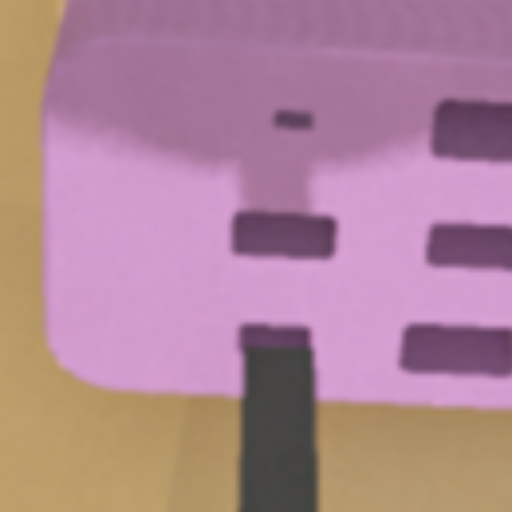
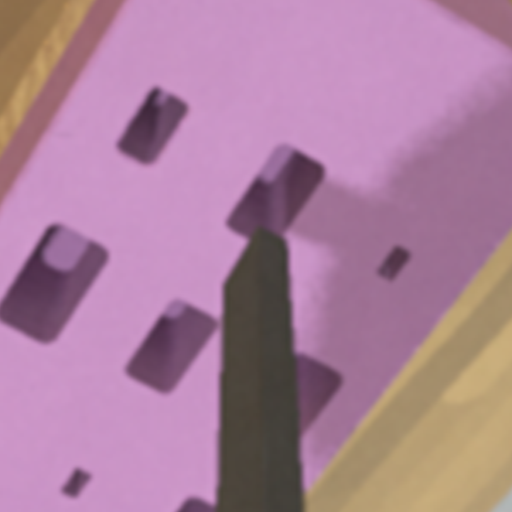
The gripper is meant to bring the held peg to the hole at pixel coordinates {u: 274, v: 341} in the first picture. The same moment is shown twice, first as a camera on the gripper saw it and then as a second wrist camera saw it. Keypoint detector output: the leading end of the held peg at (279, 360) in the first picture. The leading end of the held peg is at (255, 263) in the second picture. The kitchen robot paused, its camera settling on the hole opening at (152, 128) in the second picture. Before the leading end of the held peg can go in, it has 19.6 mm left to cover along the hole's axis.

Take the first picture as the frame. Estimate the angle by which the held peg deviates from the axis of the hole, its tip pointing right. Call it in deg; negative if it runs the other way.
0
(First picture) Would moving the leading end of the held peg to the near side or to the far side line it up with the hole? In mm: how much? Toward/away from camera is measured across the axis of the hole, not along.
Far side, 13.5 mm
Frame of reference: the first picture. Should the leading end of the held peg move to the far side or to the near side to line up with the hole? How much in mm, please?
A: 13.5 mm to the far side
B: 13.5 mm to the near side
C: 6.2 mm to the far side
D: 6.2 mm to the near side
A
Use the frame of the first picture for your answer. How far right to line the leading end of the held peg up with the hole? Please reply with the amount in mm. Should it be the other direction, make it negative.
-0.5
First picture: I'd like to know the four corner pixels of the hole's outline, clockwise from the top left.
(239, 324), (312, 328), (309, 357), (237, 354)
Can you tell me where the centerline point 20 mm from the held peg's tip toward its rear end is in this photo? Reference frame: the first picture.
(278, 487)
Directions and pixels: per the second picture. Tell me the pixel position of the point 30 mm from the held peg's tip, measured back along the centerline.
(257, 436)
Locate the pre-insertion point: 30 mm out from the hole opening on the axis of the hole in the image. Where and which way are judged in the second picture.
(133, 252)
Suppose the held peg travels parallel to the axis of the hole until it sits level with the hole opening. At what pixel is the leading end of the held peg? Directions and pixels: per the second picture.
(253, 182)
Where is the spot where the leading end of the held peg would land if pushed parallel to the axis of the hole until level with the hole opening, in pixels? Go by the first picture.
(279, 256)
